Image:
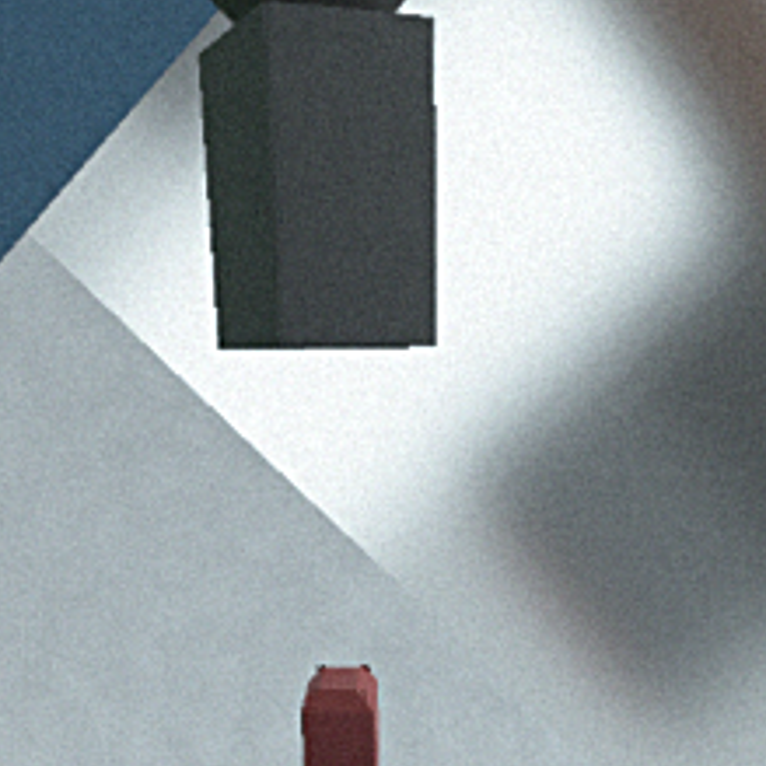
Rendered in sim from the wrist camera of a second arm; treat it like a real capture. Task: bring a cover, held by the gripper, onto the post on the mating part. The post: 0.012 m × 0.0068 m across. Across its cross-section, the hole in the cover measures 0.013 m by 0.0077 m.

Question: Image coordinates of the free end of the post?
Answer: (339, 677)
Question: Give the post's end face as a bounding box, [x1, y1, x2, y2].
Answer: [308, 663, 368, 692]
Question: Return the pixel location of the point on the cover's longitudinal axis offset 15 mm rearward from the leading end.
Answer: (314, 143)
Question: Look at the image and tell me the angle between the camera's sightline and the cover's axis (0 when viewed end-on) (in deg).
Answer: 89.9
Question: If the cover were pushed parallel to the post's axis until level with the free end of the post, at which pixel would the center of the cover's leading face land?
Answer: (336, 689)
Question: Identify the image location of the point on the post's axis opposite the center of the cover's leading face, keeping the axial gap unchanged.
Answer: (326, 349)
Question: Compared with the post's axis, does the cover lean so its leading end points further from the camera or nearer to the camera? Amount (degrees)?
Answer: 0.3° nearer
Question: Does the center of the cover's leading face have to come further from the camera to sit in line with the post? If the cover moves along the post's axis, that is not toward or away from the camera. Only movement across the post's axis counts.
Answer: Yes
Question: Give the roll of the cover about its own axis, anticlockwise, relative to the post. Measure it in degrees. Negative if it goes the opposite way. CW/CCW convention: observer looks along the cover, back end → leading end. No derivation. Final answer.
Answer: 23.0
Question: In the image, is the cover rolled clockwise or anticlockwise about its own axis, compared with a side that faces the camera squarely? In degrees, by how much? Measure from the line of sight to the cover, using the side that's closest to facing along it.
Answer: 19.4° anticlockwise
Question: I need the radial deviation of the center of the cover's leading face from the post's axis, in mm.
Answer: 4.5
